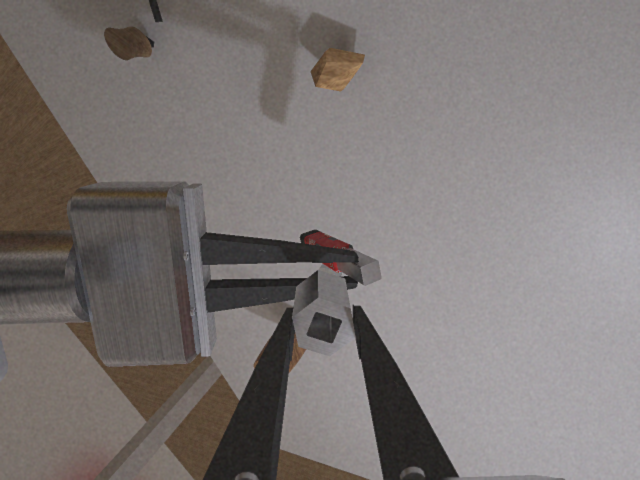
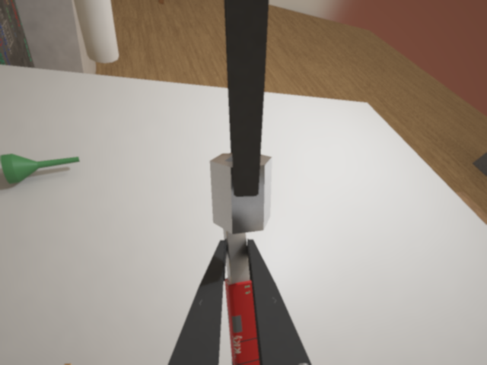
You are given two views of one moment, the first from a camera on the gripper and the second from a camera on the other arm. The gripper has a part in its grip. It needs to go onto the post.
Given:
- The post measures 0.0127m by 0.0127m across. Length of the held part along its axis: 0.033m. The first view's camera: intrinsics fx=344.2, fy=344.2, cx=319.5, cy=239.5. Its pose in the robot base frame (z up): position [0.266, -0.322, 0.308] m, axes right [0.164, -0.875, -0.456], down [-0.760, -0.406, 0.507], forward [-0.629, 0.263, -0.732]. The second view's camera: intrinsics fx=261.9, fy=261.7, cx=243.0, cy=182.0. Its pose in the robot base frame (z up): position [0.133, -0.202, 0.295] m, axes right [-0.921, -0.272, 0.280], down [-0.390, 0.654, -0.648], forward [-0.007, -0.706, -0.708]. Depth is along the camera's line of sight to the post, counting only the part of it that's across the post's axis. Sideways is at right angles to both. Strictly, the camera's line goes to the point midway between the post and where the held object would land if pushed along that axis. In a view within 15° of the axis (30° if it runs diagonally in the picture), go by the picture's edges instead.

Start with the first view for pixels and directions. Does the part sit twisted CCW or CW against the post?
It sits twisted 33° CW.
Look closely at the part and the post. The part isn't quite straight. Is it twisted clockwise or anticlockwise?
clockwise
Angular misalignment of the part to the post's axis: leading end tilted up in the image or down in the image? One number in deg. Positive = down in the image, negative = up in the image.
-18
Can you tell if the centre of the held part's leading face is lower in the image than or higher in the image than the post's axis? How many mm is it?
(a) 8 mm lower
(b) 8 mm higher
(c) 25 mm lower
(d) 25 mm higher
c
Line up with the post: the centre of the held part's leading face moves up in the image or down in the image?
Up
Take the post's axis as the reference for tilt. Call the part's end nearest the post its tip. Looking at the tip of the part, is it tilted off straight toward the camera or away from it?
Away
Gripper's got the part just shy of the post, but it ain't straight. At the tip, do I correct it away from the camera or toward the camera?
Toward
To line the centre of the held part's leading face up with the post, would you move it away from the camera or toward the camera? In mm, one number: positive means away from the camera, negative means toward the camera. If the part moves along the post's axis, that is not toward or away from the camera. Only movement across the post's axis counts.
+24
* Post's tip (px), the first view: [371, 273]
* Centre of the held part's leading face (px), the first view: [323, 295]
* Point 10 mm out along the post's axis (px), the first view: [380, 278]
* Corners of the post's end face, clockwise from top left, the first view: [360, 267], [378, 259], [381, 278], [364, 286]
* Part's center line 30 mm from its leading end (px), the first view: [324, 324]
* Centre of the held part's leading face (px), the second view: [242, 220]
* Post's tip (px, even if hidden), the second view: [233, 226]
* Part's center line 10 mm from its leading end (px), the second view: [242, 202]
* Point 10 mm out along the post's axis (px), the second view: [232, 210]
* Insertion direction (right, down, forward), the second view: [0.10, 0.99, -0.07]
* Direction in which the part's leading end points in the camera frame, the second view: [0.01, 0.94, 0.34]
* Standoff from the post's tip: 6 mm
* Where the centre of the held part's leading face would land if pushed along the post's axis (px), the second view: [243, 231]
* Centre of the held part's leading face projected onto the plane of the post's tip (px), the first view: [318, 291]
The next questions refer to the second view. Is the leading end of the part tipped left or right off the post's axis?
Left
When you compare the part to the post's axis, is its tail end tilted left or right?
Right
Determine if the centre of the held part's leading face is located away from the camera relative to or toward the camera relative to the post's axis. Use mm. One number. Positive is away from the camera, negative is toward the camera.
-34
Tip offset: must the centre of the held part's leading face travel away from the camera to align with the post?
Yes
